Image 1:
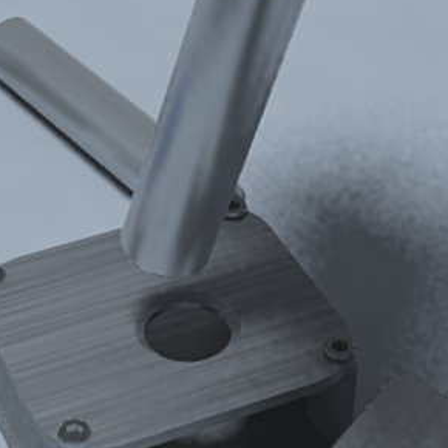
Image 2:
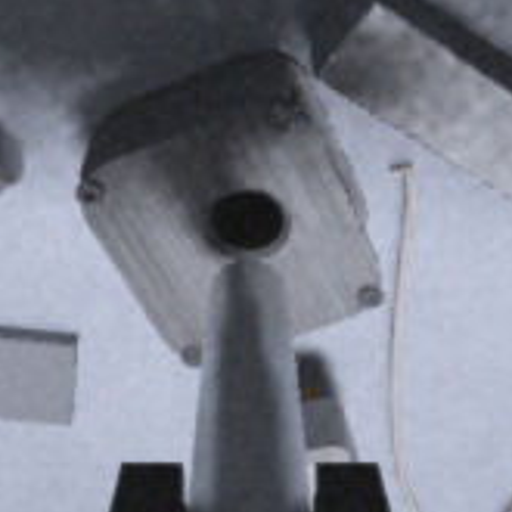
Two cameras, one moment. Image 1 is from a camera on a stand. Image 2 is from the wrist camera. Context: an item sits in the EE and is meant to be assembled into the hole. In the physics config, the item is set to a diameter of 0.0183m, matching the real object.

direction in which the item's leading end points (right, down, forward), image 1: [-0.24, 0.71, 0.66]
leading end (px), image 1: (162, 253)
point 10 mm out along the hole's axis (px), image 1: (187, 290)
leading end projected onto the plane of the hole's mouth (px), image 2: (247, 241)
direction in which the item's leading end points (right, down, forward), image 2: [0.00, -0.21, 0.98]
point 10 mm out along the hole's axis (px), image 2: (247, 249)
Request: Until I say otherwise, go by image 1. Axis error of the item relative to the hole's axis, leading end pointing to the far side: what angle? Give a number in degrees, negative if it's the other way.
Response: 0
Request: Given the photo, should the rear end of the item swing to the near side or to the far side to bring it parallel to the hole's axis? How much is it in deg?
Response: 0°
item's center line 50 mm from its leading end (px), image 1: (234, 46)
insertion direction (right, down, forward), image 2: [0.00, -0.47, 0.88]
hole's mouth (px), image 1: (187, 326)
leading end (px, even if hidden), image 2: (248, 293)
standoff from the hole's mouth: 20 mm
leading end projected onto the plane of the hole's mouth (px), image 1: (163, 326)
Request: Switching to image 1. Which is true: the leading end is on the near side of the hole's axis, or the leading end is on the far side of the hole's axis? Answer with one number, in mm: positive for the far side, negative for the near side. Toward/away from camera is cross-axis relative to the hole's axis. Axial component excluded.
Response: 0
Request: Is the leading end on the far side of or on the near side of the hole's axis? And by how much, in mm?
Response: 0 mm
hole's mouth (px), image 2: (247, 225)
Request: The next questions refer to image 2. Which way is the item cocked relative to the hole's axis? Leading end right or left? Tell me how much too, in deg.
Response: 0°
